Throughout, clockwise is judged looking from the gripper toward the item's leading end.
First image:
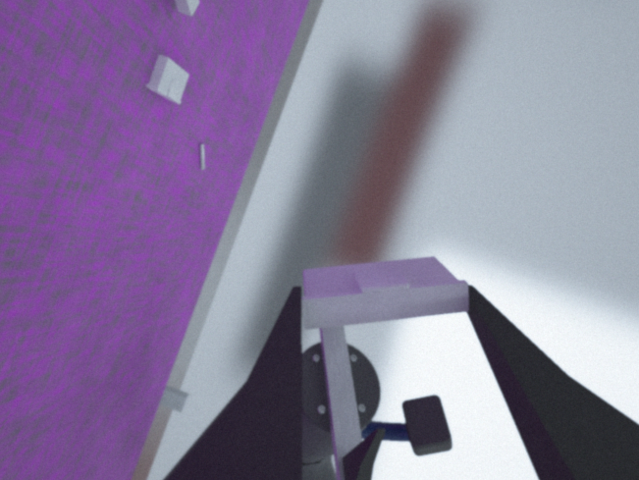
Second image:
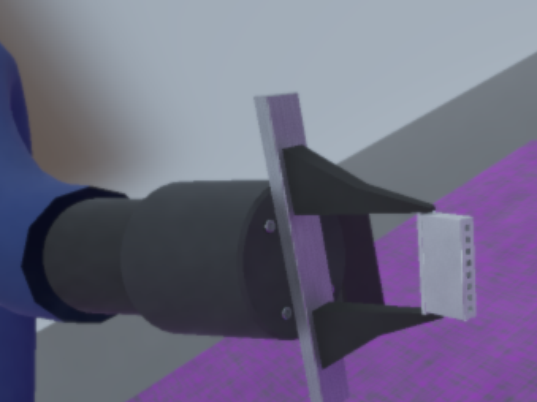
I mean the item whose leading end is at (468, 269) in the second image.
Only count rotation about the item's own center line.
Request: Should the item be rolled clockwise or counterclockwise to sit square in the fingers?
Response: Clockwise
